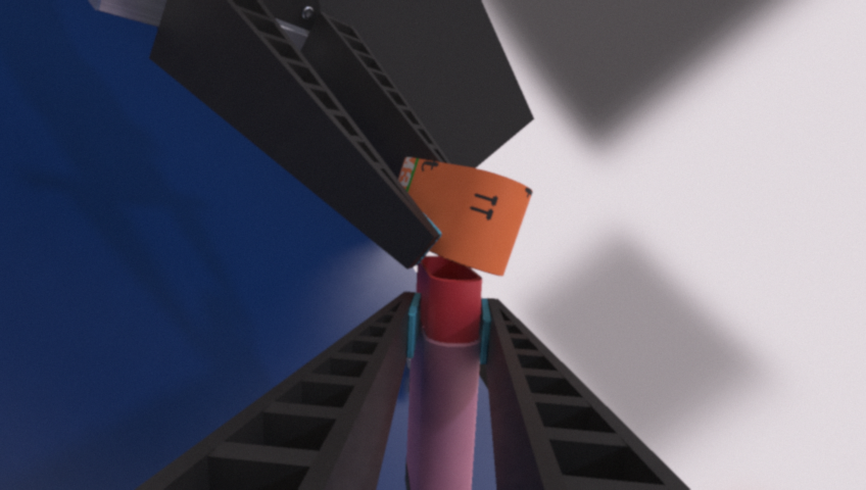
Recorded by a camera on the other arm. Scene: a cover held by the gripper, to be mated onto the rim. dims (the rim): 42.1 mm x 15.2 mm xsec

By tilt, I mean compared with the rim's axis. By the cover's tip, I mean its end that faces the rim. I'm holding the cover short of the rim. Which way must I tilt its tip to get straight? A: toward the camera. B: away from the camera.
B
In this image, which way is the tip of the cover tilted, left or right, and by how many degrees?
Left, 15.8 degrees
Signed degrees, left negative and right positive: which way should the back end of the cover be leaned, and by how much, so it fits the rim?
-15.8°
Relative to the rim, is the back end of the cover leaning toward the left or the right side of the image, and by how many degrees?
Toward the right side, 15.8 degrees
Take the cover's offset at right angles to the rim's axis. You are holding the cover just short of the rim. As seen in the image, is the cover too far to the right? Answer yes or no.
No
